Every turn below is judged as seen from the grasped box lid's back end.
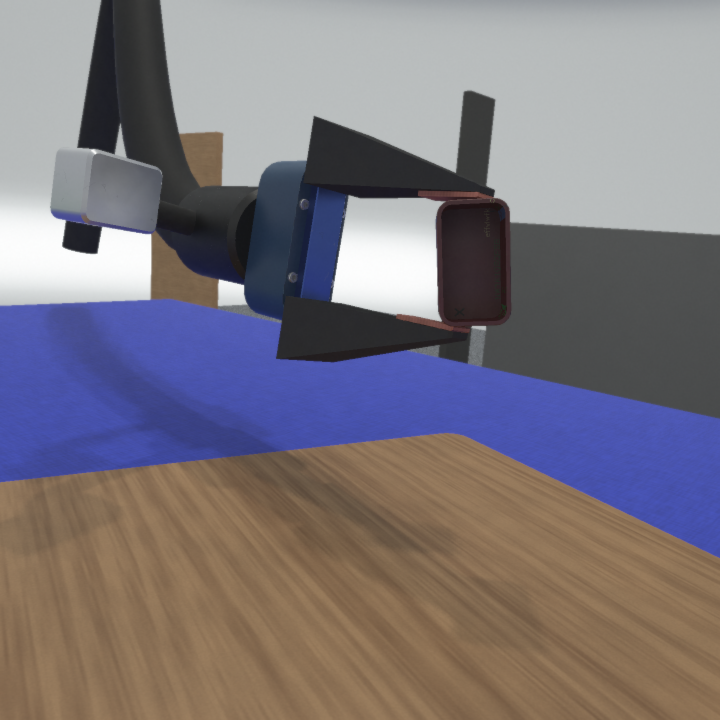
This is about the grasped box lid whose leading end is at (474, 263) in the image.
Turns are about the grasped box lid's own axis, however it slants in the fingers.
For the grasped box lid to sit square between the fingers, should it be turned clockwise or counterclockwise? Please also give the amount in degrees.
12° counterclockwise
